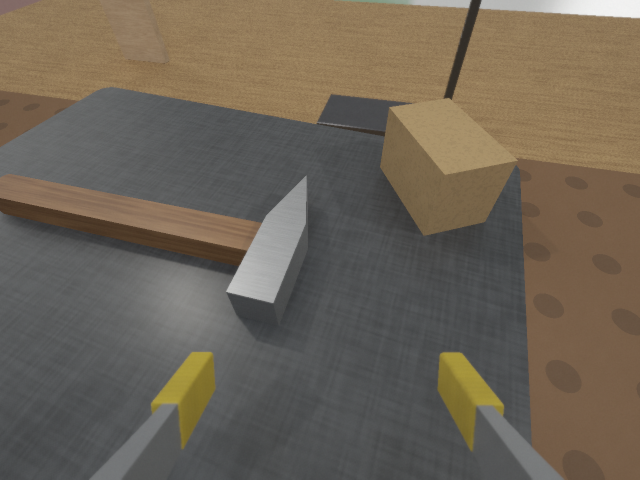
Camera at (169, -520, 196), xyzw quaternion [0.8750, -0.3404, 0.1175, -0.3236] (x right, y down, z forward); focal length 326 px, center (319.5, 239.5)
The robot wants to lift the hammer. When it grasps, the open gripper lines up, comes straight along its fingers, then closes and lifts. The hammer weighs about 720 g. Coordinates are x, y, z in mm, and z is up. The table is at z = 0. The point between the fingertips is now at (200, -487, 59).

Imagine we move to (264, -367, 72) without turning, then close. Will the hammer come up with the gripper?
No.
